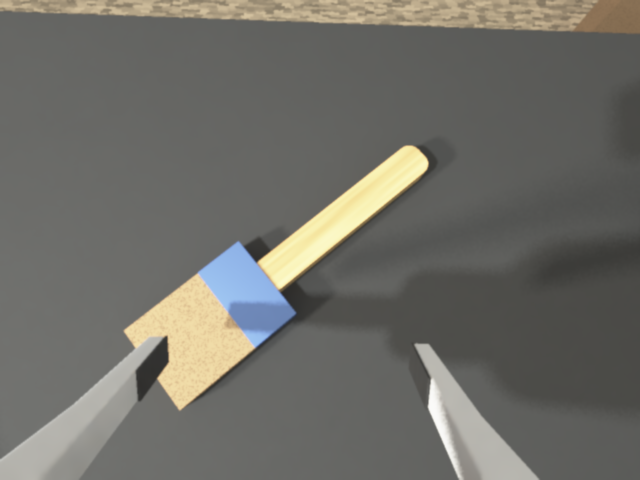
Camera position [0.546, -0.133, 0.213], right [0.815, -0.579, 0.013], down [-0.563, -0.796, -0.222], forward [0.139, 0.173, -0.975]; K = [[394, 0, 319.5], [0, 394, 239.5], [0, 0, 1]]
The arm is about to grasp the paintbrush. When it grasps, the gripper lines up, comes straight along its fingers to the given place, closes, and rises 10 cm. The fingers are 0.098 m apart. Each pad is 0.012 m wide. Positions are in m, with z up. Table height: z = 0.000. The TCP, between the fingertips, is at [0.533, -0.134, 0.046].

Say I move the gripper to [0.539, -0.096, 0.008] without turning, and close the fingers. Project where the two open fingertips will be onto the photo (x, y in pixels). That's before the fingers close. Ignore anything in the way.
[168, 275] and [356, 280]

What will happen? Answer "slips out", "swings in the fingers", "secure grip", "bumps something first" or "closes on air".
secure grip
